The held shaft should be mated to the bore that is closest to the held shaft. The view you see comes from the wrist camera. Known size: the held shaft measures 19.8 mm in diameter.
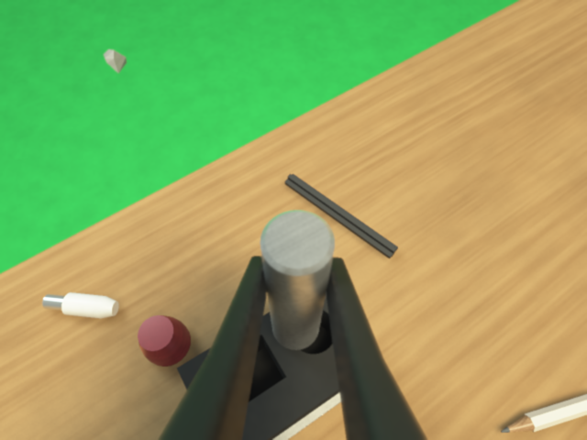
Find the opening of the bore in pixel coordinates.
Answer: (312, 330)

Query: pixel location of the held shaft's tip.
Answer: (295, 327)

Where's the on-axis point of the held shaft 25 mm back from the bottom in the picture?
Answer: (296, 307)

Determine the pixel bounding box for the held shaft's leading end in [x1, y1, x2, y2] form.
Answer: [275, 307, 315, 347]

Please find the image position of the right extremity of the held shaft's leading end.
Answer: (315, 327)

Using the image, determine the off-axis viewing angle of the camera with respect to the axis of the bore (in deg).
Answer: 14

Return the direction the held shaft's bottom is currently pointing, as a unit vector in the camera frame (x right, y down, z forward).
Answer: [0.00, 0.52, 0.85]

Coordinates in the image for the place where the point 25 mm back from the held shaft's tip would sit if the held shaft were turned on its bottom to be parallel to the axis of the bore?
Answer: (296, 309)

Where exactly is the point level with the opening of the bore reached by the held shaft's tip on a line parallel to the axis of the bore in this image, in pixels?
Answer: (295, 328)

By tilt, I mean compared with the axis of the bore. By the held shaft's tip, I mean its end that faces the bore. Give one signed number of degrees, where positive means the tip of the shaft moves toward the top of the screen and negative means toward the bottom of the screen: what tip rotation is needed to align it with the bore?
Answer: 2

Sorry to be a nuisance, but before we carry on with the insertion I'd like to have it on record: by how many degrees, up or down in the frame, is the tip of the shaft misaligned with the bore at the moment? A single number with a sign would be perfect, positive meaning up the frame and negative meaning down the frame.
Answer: -2°
